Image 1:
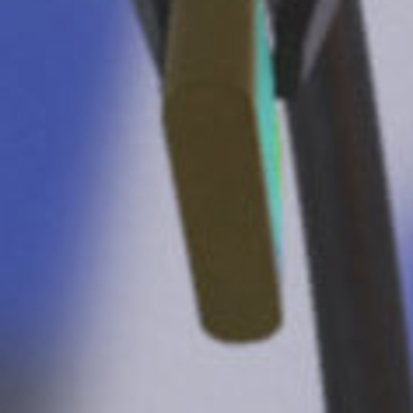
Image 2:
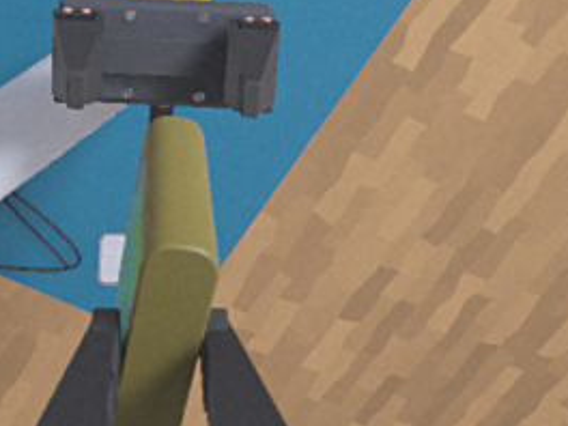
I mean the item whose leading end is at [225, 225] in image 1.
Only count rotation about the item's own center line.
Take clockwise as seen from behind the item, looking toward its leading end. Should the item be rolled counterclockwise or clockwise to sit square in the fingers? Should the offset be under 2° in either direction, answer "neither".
Counterclockwise
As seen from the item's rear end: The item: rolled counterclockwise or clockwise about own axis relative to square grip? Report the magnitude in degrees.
9.9° clockwise
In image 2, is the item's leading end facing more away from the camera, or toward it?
Away
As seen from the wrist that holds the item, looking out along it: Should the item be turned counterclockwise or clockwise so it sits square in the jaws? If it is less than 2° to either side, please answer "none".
Counterclockwise
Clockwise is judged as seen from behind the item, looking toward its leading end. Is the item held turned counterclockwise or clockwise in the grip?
Clockwise
